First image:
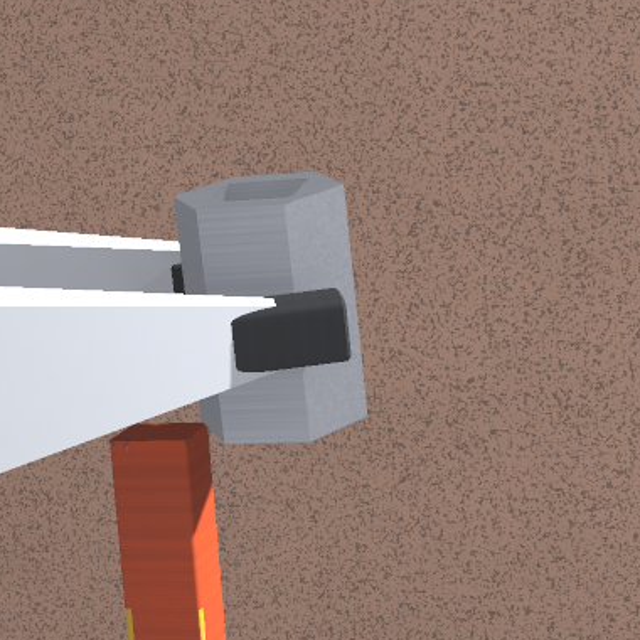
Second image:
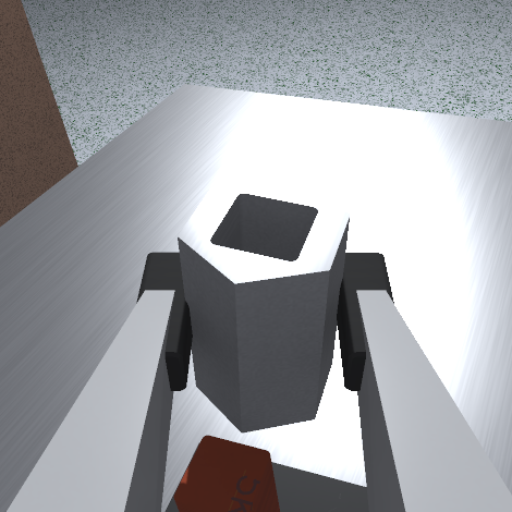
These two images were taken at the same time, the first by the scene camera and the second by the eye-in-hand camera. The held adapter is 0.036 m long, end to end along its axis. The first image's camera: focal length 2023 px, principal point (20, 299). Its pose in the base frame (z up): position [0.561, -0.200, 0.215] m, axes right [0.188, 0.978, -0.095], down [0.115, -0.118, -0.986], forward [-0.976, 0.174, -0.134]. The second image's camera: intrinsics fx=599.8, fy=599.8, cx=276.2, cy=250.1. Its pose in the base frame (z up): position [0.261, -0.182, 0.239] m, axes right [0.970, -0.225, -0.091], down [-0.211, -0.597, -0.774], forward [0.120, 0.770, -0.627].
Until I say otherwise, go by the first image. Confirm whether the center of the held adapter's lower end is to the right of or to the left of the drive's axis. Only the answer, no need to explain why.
Right
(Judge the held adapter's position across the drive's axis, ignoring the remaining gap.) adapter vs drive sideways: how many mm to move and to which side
19.3 mm, left
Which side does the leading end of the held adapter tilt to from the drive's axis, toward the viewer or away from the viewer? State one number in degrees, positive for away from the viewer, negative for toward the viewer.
+6
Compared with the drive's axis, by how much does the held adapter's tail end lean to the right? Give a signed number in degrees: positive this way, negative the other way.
-2
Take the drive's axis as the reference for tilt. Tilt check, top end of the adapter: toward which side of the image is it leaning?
Left
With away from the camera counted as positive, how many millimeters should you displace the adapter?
6.1 mm
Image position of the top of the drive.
(159, 431)
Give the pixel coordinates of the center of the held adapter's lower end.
(283, 420)
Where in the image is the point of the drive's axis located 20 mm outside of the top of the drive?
(148, 306)
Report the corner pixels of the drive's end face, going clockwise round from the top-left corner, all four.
(108, 441), (133, 423), (209, 422), (186, 440)
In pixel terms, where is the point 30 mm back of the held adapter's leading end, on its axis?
(261, 230)
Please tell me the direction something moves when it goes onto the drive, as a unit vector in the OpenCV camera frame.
[0.09, 0.99, 0.13]
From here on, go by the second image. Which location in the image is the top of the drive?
(223, 475)
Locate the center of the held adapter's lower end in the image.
(265, 375)
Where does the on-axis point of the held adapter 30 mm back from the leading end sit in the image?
(265, 256)
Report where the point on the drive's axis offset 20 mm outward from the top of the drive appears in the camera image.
(202, 400)
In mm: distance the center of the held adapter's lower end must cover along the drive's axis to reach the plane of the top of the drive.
1.6 mm
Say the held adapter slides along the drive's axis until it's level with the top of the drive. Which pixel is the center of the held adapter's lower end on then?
(266, 380)
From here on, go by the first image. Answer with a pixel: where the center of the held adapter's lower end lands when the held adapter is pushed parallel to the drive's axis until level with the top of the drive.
(284, 430)
